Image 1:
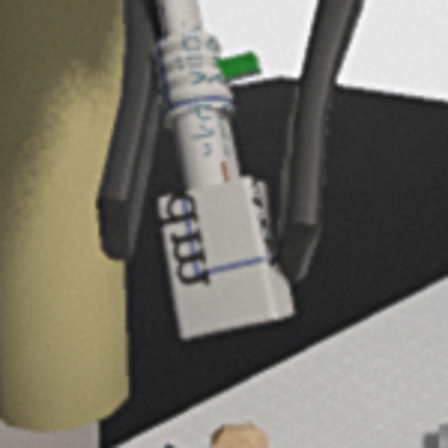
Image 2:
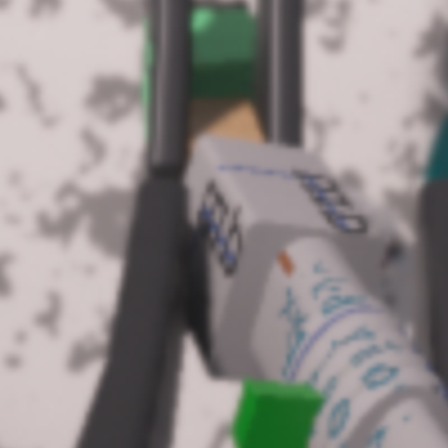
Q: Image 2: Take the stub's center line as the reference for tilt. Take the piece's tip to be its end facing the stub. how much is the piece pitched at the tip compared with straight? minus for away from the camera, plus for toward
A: +10°

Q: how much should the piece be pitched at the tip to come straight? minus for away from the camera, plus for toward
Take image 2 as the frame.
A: -10°

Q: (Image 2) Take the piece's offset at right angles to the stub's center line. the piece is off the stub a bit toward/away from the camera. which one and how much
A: toward, 2.8 mm

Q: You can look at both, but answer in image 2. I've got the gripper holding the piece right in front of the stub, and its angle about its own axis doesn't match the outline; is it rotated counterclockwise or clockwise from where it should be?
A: It's rotated 15° clockwise from where it should be.

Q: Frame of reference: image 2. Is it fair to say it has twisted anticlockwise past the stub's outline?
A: No

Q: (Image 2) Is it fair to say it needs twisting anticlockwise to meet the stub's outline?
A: Yes

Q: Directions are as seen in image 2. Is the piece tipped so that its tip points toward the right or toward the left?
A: Its tip points toward the left.

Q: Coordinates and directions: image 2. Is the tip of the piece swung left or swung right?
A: It's swung left.

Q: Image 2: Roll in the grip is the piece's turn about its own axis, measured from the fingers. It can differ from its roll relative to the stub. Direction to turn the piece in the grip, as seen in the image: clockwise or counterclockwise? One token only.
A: counterclockwise
